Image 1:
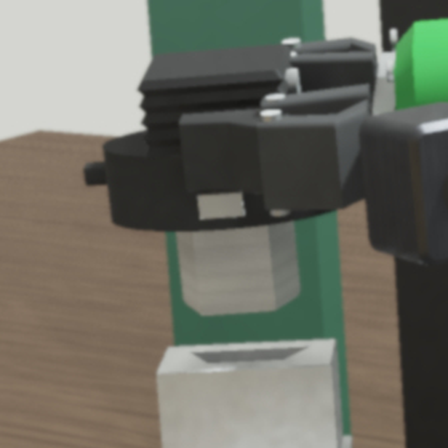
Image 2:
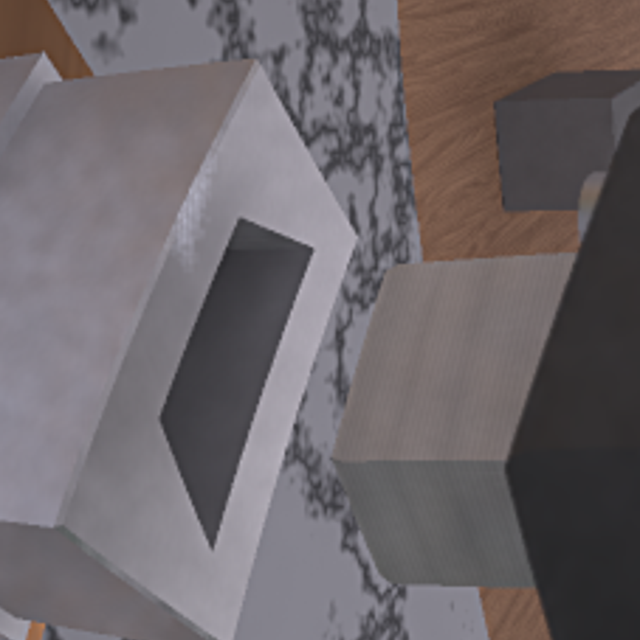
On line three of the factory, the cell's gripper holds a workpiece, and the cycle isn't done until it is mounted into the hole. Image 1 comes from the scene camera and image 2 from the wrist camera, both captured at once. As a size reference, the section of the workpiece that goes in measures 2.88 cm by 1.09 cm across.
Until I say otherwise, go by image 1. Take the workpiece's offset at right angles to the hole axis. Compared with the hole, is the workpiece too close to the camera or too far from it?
Too far
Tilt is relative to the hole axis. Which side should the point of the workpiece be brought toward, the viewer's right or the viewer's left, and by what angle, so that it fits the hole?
The viewer's left, 2°
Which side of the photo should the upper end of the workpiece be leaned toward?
The right.
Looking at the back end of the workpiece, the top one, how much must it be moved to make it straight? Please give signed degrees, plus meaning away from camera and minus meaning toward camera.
+4°
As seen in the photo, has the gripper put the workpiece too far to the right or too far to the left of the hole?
It has put it too far to the left.
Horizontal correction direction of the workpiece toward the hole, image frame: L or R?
R
